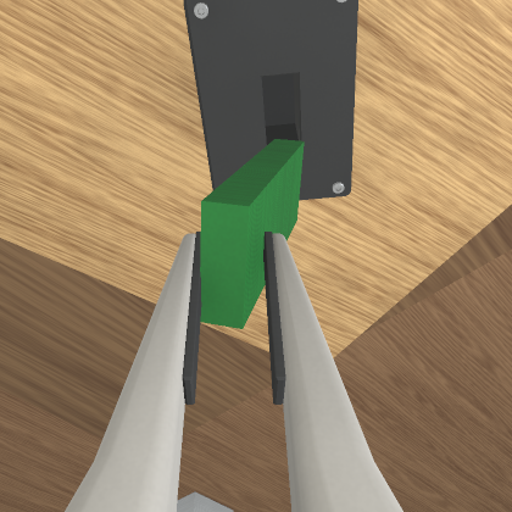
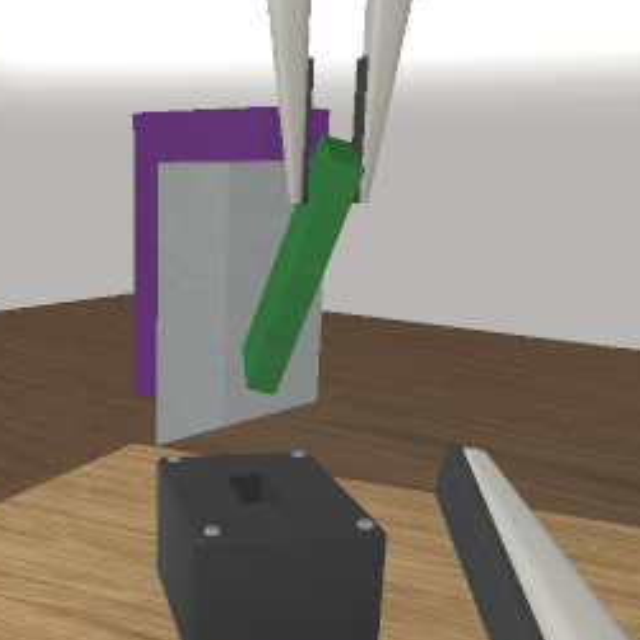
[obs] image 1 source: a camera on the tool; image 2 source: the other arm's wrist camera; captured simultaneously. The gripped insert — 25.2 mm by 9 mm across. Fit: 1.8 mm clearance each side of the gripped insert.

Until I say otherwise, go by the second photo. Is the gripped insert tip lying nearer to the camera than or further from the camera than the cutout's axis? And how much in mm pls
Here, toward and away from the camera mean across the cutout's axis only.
5.3 mm further
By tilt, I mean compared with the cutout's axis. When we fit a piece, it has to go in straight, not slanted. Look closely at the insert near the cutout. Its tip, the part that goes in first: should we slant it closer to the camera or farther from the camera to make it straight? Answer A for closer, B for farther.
A
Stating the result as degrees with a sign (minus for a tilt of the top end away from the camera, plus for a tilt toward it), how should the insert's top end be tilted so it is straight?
-16°
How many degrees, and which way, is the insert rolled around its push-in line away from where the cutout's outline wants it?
6° clockwise.
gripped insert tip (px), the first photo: (286, 180)
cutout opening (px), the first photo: (281, 114)
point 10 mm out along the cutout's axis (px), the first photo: (283, 127)
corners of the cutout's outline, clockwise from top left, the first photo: (261, 77), (297, 73), (300, 148), (267, 152)
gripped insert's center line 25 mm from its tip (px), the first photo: (270, 202)
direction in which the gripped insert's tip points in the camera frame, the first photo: [0.26, -0.35, 0.90]
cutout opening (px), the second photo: (253, 487)
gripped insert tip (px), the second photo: (257, 371)
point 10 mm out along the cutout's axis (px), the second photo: (254, 457)
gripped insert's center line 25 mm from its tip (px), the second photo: (285, 301)
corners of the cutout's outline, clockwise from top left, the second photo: (225, 474), (262, 473), (283, 501), (243, 503)
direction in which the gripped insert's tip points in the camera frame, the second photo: [-0.25, 0.79, 0.56]
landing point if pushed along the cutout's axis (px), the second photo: (254, 482)
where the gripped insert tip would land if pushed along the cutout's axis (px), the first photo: (278, 128)
